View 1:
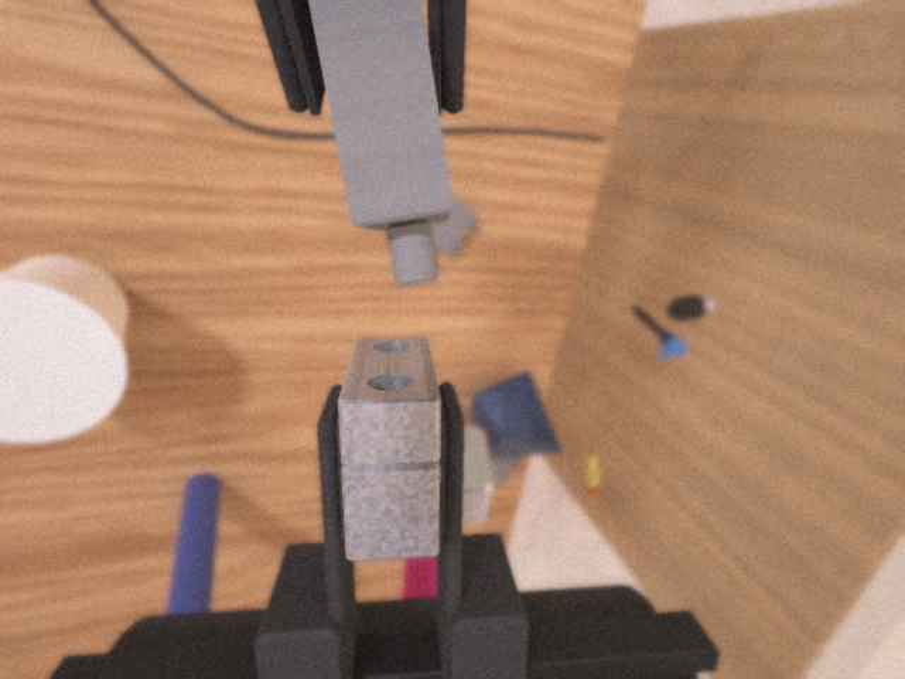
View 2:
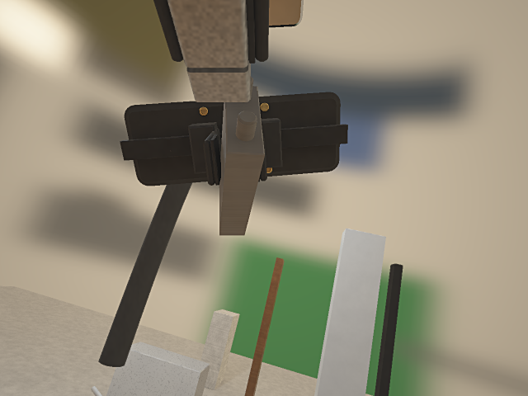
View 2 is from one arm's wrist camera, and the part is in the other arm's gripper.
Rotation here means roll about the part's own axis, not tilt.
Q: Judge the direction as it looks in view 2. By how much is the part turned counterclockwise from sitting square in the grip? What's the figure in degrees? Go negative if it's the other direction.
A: -1
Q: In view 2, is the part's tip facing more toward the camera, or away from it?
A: toward
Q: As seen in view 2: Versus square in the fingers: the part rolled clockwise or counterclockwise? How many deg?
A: clockwise, 1°
